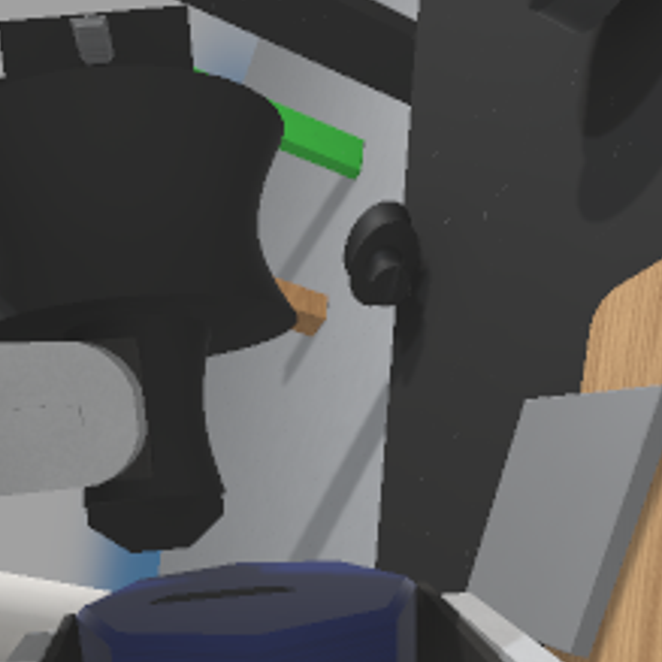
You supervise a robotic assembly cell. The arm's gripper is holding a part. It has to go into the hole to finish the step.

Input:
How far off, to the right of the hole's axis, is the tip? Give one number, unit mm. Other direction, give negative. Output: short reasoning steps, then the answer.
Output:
Tip at (160, 550), hole at (222, 593)
Gap along the axis ≈ 7.8 mm
Pushed straight in, it lands at (166, 594)
Its miss has a component of 55.9 px to the left
Scale that way ≈ 5.74 px/mm
Offset = 55.9 / 5.74 = 9.7 mm
So: -9.7

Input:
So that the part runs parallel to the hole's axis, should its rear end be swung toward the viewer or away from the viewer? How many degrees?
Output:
toward, 8°
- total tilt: 8°
